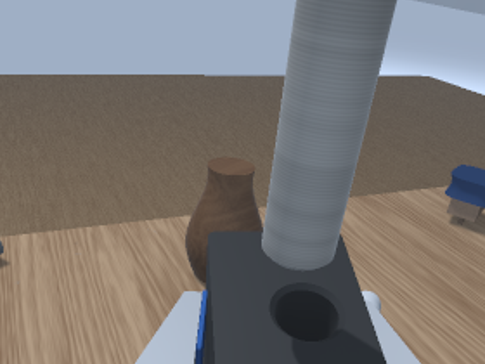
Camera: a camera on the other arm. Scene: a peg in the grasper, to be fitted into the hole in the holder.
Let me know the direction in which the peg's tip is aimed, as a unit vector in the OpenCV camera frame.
[-0.09, 0.83, 0.55]
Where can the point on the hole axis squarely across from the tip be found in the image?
(323, 254)
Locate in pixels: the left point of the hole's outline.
(275, 302)
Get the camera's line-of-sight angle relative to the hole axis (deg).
41.0°
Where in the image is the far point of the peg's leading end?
(300, 239)
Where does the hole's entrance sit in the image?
(307, 311)
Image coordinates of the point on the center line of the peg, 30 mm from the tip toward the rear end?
(332, 70)
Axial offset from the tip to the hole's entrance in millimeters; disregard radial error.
15.2 mm
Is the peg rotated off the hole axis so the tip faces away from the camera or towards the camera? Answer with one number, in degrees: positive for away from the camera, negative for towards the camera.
-10.1
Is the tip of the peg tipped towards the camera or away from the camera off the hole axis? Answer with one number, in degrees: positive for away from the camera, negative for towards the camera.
-10.1
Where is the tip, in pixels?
(296, 253)
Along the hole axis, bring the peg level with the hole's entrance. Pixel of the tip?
(283, 310)
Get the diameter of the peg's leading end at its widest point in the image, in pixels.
58 px
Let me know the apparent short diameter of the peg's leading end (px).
31 px
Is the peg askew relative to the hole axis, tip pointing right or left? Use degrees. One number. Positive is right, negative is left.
1.7
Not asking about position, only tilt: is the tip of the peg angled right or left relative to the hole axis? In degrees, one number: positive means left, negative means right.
-1.7
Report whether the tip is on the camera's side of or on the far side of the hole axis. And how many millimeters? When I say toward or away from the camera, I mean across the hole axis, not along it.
Camera's side, 1.4 mm
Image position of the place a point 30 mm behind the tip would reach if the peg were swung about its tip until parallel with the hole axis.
(334, 84)
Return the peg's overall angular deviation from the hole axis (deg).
10.2°
